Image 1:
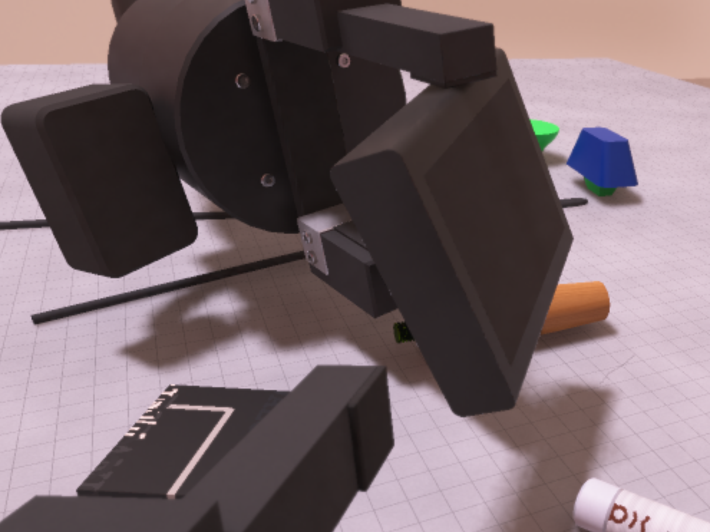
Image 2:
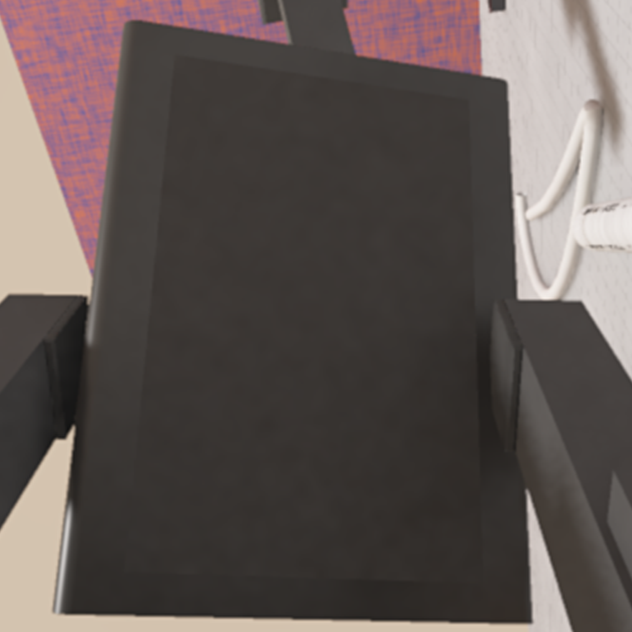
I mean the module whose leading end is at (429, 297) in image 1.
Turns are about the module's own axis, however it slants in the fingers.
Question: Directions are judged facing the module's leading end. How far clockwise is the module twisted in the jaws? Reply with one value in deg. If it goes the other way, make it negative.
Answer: -17.7

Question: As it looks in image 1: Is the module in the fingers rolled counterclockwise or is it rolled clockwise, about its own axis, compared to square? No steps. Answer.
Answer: counterclockwise
